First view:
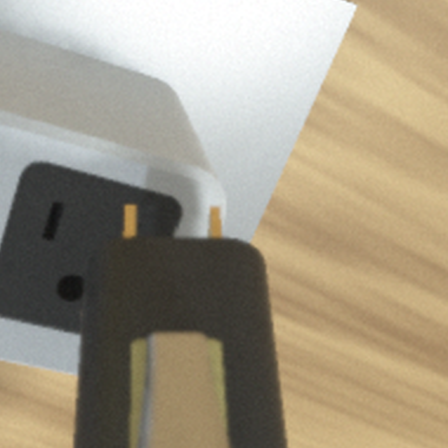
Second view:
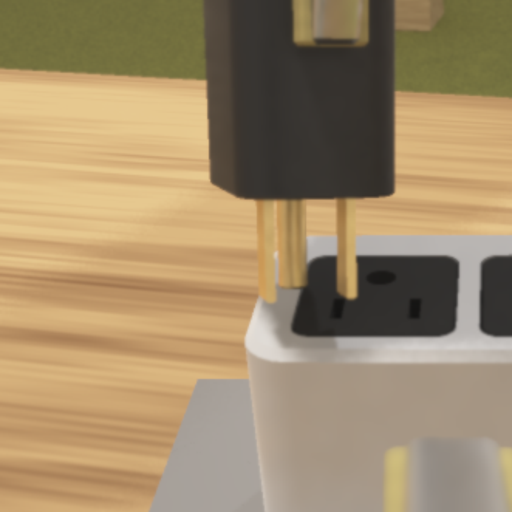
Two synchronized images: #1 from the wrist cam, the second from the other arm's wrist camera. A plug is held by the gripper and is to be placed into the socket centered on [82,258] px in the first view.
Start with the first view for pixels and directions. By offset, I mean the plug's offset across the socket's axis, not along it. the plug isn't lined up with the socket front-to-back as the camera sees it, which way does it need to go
back, away from the camera
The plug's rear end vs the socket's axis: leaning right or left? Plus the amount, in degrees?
10 deg left
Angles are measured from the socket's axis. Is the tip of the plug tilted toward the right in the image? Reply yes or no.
yes
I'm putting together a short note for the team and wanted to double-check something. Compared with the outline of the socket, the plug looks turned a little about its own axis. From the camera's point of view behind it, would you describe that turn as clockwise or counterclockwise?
Counterclockwise
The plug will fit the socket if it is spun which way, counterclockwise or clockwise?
clockwise
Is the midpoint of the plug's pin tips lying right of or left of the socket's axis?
Right
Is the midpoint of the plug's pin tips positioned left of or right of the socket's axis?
Right
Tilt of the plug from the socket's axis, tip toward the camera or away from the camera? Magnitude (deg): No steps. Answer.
16 deg toward
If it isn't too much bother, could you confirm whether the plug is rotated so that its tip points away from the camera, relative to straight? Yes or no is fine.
No
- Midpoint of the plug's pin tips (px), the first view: (171, 243)
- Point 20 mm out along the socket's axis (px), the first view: (90, 325)
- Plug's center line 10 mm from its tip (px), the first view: (172, 290)
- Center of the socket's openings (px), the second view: (378, 293)
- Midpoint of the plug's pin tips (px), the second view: (300, 293)
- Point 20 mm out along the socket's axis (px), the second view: (372, 181)
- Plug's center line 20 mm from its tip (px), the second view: (298, 166)
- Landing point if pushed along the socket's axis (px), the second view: (302, 319)
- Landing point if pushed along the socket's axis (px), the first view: (166, 229)
